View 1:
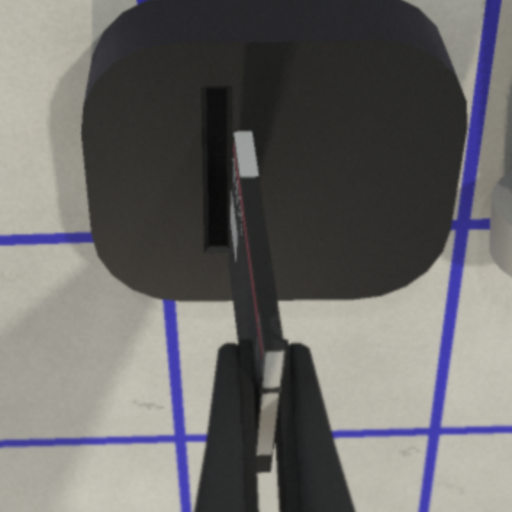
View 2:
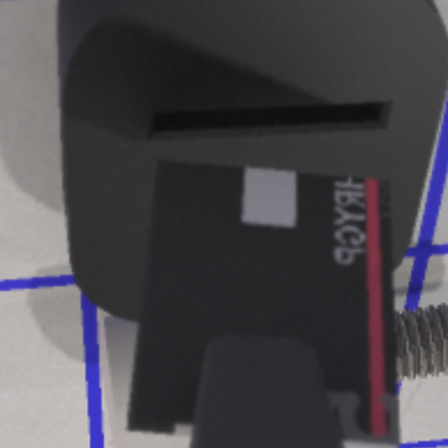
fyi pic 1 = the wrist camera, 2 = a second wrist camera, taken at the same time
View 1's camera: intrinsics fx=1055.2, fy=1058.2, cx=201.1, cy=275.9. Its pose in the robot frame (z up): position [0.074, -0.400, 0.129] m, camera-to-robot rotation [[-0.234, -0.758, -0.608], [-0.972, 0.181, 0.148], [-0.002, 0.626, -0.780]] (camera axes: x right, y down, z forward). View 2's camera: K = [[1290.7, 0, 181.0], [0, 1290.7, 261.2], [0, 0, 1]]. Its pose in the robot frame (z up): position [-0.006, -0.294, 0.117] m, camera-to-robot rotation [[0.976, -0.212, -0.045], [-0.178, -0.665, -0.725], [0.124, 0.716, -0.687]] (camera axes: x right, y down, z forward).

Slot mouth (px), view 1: [217, 174]
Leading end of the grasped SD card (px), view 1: [239, 202]
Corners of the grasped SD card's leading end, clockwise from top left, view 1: [233, 130], [251, 130], [243, 263], [228, 264]
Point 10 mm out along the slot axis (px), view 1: [218, 219]
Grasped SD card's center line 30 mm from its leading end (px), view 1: [266, 401]
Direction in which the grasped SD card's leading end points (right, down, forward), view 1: [-0.07, -0.76, 0.64]
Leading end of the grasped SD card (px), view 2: [272, 175]
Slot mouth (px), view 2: [270, 121]
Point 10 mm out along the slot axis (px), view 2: [287, 185]
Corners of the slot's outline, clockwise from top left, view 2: [154, 117], [385, 105], [381, 124], [154, 136]
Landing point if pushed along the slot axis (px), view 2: [263, 140]
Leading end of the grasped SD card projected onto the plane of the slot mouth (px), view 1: [238, 177]
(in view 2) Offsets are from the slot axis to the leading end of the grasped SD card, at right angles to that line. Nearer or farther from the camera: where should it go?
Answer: nearer
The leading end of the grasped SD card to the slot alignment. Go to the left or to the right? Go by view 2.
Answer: Right
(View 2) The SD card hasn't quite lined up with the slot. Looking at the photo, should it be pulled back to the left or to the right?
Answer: It should be pulled back to the right.
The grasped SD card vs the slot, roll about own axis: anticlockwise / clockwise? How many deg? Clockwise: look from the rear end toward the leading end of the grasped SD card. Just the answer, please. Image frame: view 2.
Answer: Clockwise, 1°
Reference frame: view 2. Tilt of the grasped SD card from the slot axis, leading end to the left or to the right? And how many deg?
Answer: Right, 12°
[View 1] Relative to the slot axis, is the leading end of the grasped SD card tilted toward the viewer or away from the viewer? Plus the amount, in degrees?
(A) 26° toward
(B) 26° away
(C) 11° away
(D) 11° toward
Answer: D
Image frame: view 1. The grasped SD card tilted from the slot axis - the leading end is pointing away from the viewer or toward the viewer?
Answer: Toward
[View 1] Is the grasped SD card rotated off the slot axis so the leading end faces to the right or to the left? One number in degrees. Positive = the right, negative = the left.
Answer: -4
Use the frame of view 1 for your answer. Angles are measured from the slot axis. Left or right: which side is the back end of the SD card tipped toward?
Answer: Right
